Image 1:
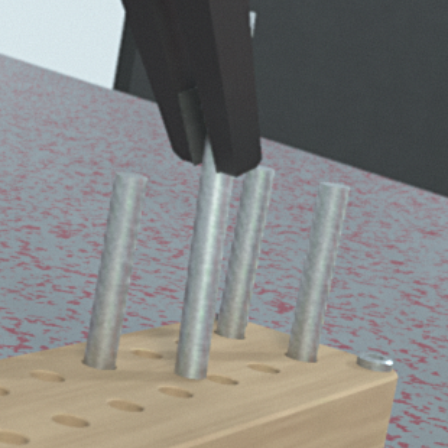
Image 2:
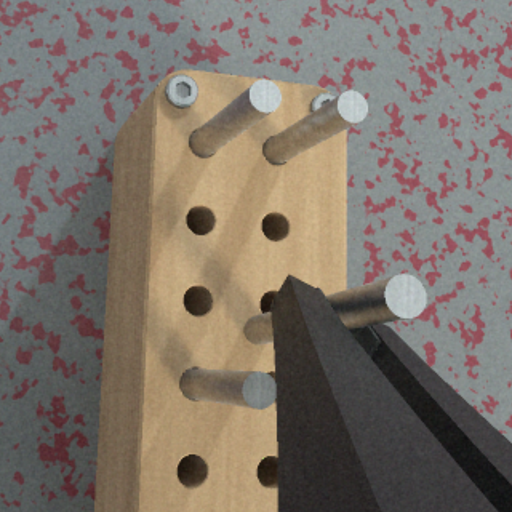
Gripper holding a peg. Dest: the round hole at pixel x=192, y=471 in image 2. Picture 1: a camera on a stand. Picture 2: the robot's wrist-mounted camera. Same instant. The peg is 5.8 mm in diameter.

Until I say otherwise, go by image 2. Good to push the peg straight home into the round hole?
No. Swing the peg's tail end 4° away from the camera, pivoting on its tip. Shift the peg 28 mm down in the image and 10 mm toward the camera. Then guide it straight in.

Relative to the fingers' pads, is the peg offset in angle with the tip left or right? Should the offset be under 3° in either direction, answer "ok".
right
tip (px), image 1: [190, 375]
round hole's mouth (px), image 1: [47, 376]
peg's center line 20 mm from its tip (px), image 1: [204, 267]
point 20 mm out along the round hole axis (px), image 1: [65, 265]
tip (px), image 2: [258, 330]
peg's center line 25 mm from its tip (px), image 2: [299, 320]
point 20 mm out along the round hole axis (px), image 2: [226, 485]
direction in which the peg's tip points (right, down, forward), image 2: [-0.19, 0.24, 0.95]
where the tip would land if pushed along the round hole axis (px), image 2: [257, 330]
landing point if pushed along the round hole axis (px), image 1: [189, 377]
